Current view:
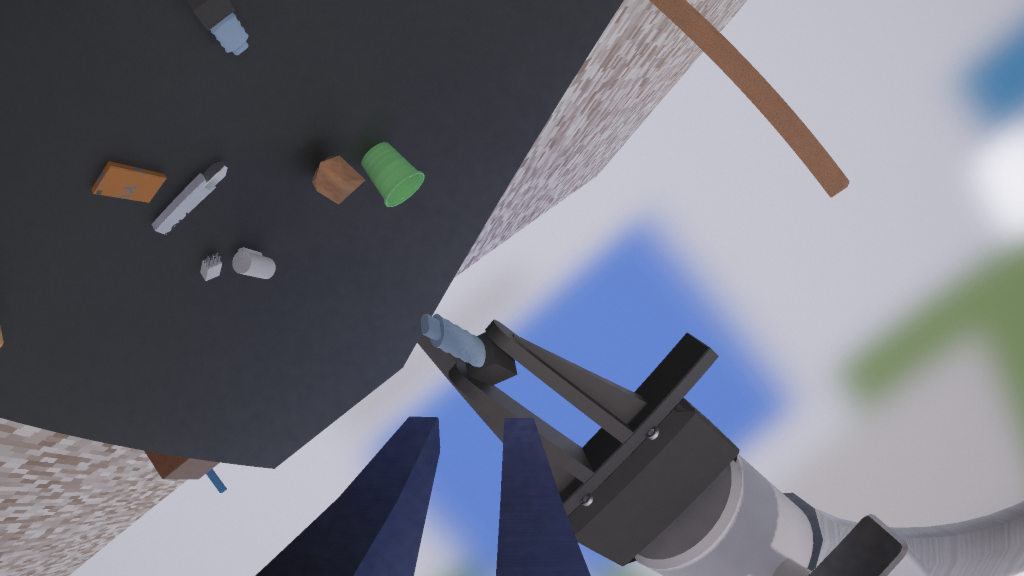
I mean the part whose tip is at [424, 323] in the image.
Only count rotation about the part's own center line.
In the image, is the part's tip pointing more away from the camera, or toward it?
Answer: toward
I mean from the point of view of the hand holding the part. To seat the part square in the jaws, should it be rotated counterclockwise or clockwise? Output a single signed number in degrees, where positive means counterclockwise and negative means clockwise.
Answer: -27
